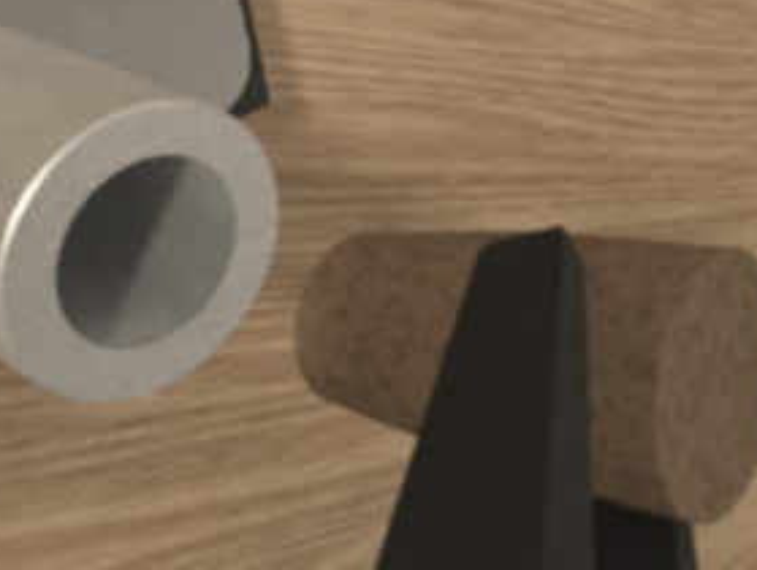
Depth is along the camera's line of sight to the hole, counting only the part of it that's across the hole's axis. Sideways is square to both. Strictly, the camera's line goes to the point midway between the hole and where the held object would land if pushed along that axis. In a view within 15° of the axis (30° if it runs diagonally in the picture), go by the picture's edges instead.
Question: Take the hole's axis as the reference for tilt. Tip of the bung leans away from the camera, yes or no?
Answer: No
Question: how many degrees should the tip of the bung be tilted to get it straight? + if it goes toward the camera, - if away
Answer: -2.1°
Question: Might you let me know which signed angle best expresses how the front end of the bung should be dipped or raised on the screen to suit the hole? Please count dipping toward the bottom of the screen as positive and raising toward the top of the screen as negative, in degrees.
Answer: -11.4°
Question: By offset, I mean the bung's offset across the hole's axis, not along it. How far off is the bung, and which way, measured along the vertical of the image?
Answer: 3.2 mm toward the top
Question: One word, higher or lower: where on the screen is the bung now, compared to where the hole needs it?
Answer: higher
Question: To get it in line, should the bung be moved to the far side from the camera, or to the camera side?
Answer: To the camera side, 3.0 mm.
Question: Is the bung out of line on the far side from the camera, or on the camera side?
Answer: On the far side from the camera, 3.0 mm.
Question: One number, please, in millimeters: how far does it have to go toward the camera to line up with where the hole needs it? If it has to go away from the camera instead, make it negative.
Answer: +3.0 mm
